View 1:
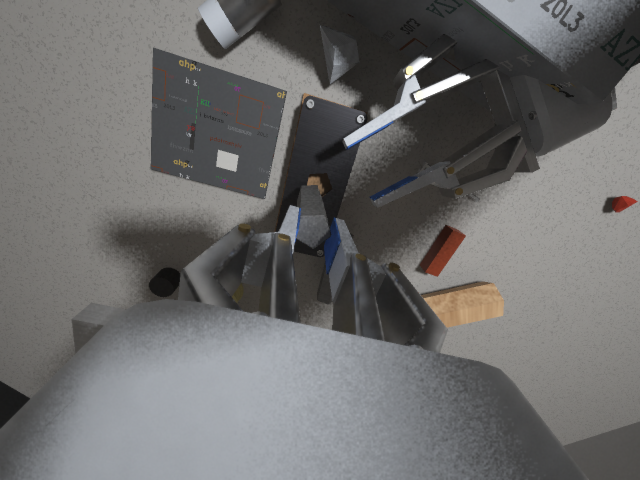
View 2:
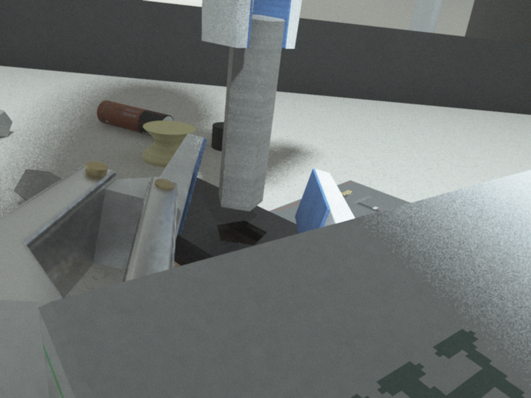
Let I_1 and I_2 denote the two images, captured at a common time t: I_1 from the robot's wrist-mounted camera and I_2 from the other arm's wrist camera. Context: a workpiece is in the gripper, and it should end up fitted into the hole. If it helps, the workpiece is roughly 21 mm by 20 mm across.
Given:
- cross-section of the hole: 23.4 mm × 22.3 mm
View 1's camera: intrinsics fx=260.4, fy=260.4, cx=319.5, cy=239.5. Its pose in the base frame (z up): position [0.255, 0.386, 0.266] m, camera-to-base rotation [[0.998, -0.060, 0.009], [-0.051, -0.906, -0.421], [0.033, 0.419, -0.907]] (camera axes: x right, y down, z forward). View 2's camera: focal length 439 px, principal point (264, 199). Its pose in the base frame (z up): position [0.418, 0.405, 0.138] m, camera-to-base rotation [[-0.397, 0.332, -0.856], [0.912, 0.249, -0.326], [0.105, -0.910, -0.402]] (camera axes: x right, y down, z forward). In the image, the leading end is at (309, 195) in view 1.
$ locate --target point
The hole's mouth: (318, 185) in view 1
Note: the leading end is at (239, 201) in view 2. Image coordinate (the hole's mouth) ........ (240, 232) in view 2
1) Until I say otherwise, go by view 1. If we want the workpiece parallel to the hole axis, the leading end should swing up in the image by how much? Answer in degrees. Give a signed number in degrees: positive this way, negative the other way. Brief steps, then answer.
Leading end at (309, 195)
50 mm back along its center line: (311, 214)
If it were straight, that would be at (309, 216)
The difference has a component of 1.6 px up in the image
At about 1.45 px/mm, that's 1.6 / 1.45 = 1.1 mm
Its back end leans asin(1.1 / 50) = 1° that way, so its leading end points down in the image
So: 1
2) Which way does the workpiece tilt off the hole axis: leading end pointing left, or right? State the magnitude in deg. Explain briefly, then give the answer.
Leading end at (309, 195)
50 mm back along its center line: (311, 214)
If it were straight, that would be at (309, 216)
The difference has a component of 1.9 px right
At about 1.53 px/mm, that's 1.9 / 1.53 = 1.2 mm
Its back end leans asin(1.2 / 50) = 1° that way, so its leading end points left
So: left, 1°
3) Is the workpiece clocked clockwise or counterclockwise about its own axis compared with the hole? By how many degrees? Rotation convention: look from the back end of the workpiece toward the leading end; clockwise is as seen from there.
clockwise, 2°
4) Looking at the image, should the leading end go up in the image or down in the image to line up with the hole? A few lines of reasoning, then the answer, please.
Leading end at (309, 195), hole at (318, 185)
Gap along the axis ≈ 10.5 mm
Pushed straight in, it lands at (309, 192)
Its miss has a component of 7.2 px down in the image
Scale that way ≈ 1.15 px/mm
Offset = 7.2 / 1.15 = 6.3 mm
So: up
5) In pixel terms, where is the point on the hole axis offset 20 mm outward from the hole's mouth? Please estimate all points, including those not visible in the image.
(319, 191)
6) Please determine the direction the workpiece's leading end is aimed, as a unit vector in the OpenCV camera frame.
[-0.06, -0.40, 0.92]
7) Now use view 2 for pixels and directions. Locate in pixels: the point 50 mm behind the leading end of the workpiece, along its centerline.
(249, 93)
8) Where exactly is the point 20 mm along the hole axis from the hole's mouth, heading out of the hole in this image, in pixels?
(244, 191)
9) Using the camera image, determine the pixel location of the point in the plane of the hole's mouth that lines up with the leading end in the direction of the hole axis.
(237, 222)
